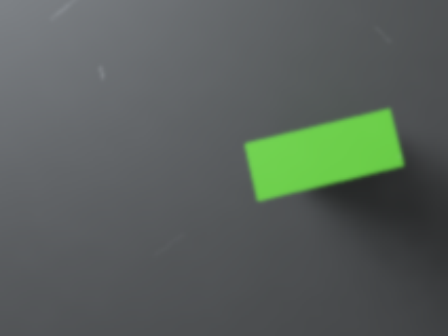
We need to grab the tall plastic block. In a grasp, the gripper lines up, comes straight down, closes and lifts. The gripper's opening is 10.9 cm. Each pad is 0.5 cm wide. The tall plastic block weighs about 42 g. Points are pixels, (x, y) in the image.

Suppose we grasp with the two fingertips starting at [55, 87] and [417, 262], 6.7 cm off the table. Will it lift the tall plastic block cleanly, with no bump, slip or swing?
No.
